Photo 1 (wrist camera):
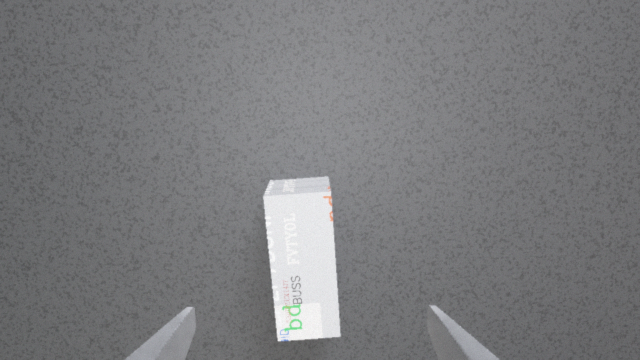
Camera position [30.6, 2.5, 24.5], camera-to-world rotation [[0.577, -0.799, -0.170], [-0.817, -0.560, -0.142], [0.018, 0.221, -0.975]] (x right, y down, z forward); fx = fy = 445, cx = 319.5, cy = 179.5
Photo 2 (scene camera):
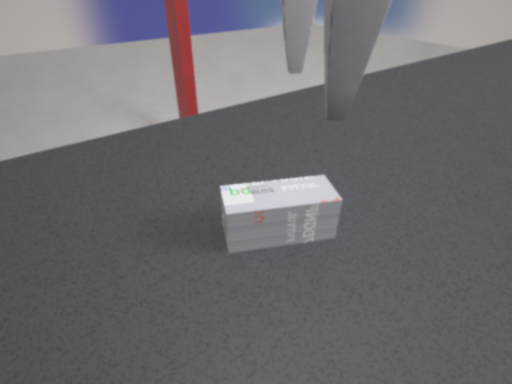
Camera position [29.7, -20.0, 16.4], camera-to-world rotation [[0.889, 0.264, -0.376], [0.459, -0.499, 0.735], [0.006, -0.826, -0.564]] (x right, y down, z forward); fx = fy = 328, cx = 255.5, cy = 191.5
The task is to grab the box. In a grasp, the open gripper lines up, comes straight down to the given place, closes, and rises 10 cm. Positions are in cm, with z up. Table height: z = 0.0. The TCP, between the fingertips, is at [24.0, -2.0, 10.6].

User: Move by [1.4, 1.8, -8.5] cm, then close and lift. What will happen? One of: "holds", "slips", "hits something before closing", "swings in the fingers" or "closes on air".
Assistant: holds
